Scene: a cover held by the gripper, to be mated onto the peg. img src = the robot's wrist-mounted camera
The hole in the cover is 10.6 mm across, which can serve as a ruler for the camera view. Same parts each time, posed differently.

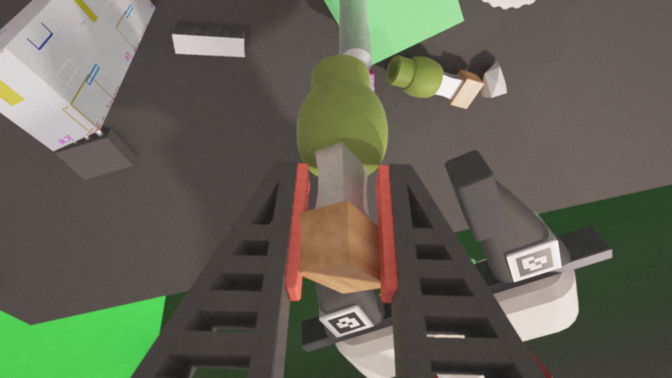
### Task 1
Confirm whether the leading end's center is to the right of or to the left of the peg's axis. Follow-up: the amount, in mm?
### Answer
Left, 4.4 mm
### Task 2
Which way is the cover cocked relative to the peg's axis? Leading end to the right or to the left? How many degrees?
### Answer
Left, 1°
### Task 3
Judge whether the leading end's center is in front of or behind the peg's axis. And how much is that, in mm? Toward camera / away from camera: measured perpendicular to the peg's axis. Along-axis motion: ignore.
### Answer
In front, 2.1 mm
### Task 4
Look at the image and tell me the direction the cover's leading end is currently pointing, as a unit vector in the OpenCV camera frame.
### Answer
[-0.01, -0.87, 0.50]
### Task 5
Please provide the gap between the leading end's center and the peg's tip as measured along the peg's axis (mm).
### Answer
7.9 mm

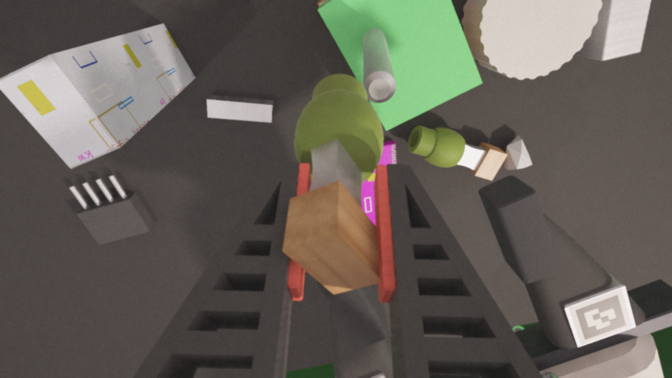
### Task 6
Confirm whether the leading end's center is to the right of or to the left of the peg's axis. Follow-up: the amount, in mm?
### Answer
Left, 11.6 mm
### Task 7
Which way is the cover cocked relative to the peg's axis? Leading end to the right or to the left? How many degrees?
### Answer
Left, 2°
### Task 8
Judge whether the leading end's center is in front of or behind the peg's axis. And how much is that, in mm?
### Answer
Behind, 1.7 mm
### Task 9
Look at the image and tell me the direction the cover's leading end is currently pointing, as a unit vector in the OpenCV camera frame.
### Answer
[0.02, -0.73, 0.69]
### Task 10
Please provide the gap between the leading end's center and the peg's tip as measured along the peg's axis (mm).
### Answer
2.9 mm

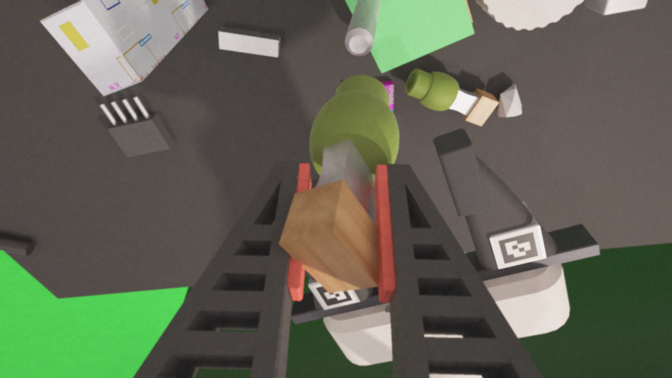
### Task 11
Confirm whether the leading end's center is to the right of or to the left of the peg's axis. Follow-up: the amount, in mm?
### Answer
Right, 4.8 mm
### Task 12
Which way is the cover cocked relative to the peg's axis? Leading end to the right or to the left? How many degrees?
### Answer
0°
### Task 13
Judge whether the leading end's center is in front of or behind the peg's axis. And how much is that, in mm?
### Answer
Behind, 2.8 mm
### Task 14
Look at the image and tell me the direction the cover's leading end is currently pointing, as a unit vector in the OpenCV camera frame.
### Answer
[0.15, -0.71, 0.68]
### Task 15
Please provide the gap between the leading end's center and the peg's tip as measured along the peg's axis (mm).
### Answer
28.3 mm

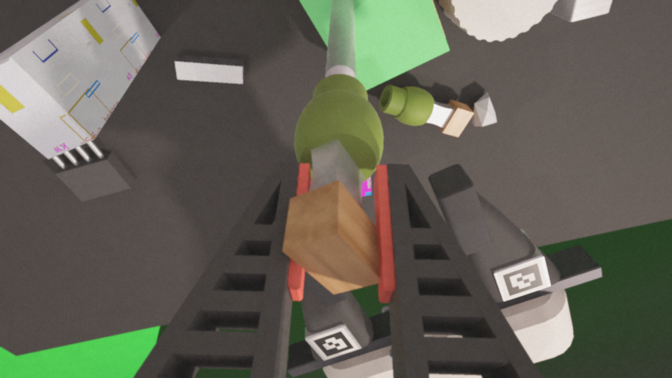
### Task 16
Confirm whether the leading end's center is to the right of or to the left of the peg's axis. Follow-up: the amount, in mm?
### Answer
0.0 mm
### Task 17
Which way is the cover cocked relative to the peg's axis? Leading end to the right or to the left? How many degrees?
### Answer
0°
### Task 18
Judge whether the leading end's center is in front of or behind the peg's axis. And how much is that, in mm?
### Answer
0.0 mm
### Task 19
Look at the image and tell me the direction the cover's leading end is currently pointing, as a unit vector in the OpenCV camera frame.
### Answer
[0.02, -0.73, 0.69]
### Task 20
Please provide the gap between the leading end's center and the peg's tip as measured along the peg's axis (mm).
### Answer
8.8 mm

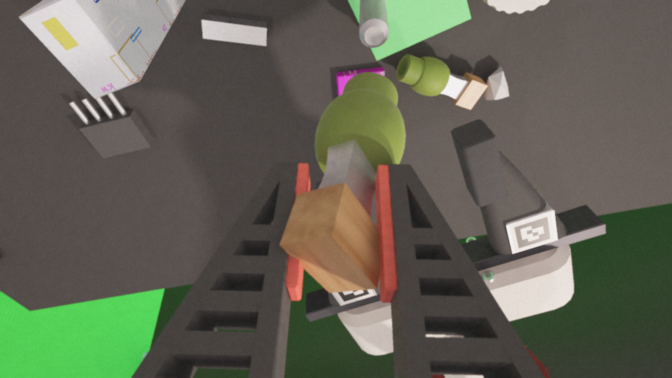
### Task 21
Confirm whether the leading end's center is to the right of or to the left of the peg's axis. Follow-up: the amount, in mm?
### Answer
Left, 2.0 mm
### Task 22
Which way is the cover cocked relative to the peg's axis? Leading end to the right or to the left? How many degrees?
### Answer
Right, 8°
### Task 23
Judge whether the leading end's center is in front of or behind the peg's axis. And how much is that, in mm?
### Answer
Behind, 4.9 mm
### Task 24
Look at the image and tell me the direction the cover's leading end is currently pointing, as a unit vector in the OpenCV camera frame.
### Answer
[0.19, -0.74, 0.65]
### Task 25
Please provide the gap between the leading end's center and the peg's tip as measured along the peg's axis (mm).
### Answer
26.7 mm

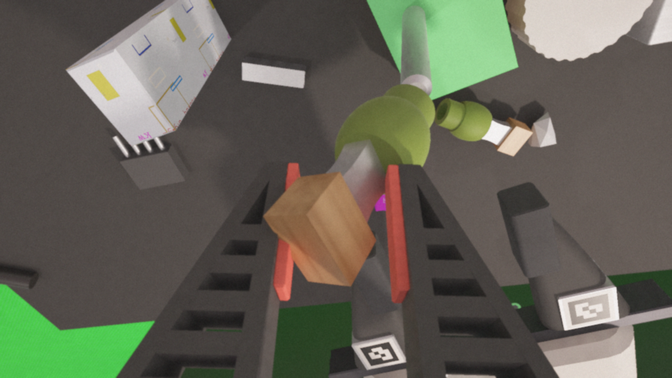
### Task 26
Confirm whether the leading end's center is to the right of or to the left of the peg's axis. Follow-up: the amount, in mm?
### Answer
Left, 2.6 mm
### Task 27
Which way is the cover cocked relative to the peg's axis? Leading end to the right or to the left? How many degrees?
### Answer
Right, 19°
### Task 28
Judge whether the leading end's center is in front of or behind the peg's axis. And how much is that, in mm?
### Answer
In front, 0.8 mm
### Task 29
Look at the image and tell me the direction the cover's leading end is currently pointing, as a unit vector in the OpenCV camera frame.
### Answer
[0.46, -0.61, 0.64]
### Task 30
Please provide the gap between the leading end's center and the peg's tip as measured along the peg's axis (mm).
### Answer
11.2 mm

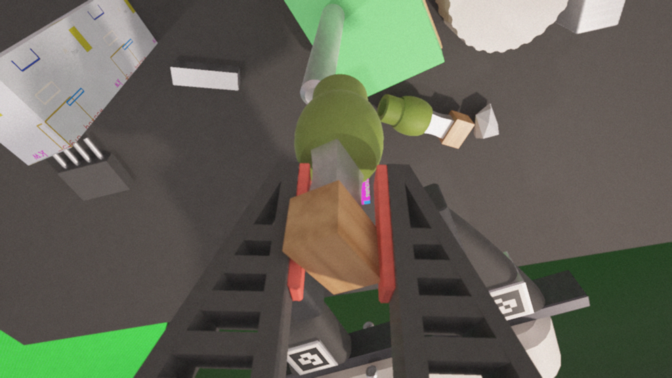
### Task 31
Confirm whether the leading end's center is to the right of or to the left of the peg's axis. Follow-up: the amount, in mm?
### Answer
Right, 7.3 mm
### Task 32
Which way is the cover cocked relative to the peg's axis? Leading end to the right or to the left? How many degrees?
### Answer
Left, 3°
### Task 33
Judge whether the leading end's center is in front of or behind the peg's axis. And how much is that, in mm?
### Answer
In front, 3.1 mm
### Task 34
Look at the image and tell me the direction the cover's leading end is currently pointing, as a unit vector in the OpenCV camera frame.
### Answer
[0.02, -0.73, 0.69]
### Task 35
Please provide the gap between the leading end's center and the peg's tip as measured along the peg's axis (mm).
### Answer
3.1 mm

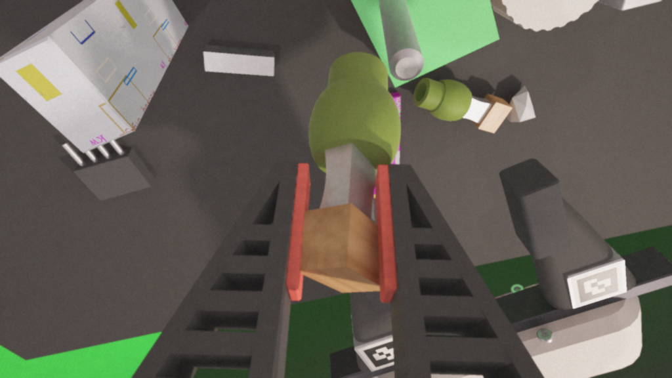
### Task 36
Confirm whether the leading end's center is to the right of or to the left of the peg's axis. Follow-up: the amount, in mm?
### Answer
Left, 13.4 mm
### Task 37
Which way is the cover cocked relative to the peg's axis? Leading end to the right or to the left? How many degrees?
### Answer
Right, 7°
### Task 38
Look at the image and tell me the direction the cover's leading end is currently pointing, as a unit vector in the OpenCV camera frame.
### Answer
[0.08, -0.88, 0.47]
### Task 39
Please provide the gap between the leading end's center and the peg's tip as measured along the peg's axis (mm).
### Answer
3.8 mm
